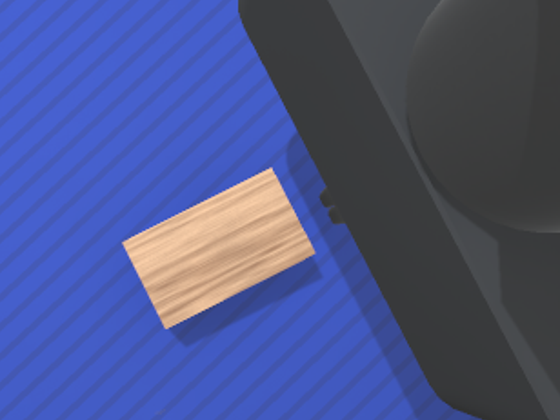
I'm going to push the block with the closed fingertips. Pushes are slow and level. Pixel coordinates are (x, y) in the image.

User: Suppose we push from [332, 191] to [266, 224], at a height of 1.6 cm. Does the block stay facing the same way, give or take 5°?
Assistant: Yes
